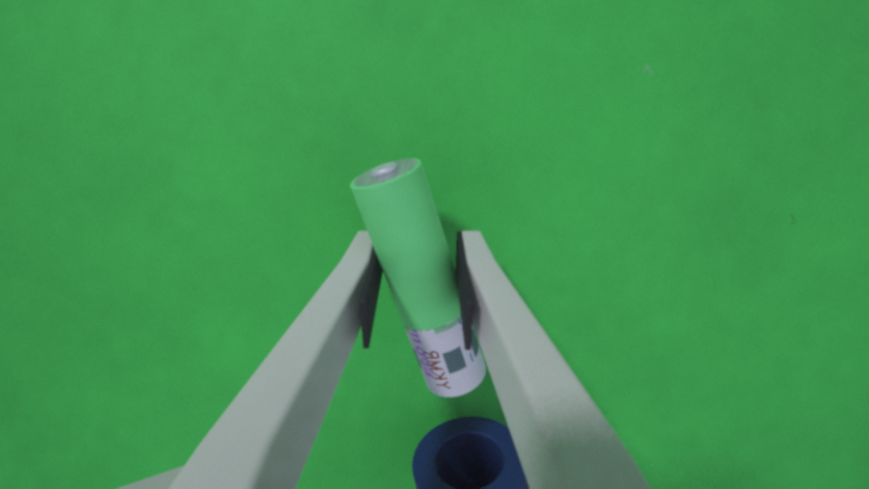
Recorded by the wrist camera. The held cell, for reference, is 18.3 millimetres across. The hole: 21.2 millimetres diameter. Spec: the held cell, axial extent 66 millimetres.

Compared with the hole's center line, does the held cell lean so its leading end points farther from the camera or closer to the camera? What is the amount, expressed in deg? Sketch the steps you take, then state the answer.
If it were straight, the held cell would be seen about 53° from end-on
It's seen about 50° from end-on
Its back end leans 53 - 50 = 3° closer to the camera, so its leading end points farther from the camera
Answer: farther, 3 degrees
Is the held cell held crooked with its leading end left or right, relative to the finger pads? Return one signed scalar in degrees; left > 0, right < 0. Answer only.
-17
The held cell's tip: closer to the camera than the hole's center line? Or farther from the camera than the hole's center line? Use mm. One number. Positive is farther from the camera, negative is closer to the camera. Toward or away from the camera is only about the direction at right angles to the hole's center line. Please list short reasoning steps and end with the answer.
Leading end at (455, 374), hole at (468, 458)
Gap along the axis ≈ 28.3 mm
Pushed straight in, it lands at (468, 447)
Its miss has a component of 10.5 px farther from the camera
Scale that way ≈ 2.58 px/mm
Offset = 10.5 / 2.58 = 4.1 mm
Answer: 4.1
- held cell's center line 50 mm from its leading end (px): (403, 226)
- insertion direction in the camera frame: [0.18, 0.93, 0.33]
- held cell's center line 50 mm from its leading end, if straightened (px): (428, 216)
